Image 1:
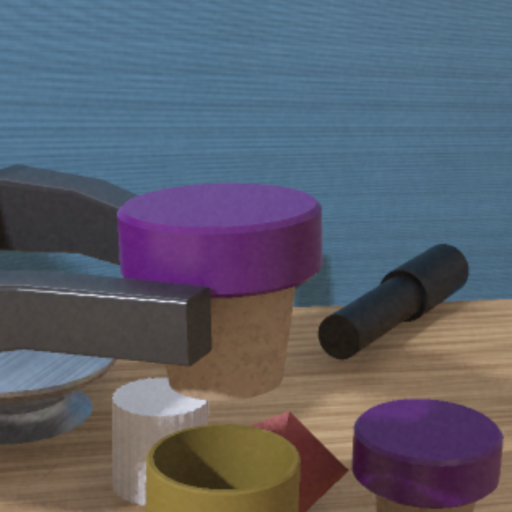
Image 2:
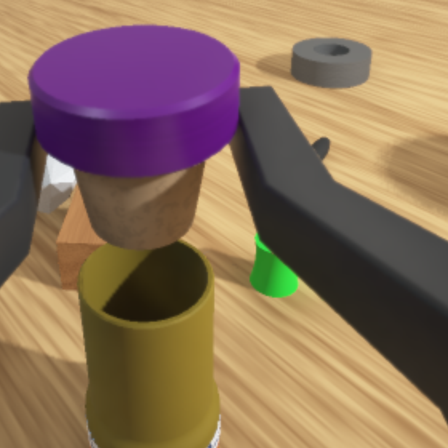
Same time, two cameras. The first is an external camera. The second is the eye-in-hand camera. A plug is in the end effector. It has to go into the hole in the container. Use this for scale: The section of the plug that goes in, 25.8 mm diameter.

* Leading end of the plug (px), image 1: [226, 379]
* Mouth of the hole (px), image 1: [223, 456]
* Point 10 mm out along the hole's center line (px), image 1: [225, 406]
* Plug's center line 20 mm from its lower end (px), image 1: [222, 274]
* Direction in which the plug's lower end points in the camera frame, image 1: [0.01, 0.97, 0.25]
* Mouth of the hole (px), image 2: [145, 274]
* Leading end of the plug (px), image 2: [141, 213]
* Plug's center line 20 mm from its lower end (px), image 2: [136, 127]
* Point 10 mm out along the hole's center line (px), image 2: [143, 236]
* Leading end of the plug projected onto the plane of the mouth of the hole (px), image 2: [145, 274]
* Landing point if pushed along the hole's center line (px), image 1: [224, 456]
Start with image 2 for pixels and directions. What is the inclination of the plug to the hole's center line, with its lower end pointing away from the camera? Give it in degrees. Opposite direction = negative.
4
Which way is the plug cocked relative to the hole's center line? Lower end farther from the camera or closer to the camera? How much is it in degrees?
4 degrees farther
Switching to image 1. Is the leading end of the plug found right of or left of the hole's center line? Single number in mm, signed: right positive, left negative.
0
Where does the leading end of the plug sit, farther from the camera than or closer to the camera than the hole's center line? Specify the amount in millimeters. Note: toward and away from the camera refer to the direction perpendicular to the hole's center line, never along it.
0 mm
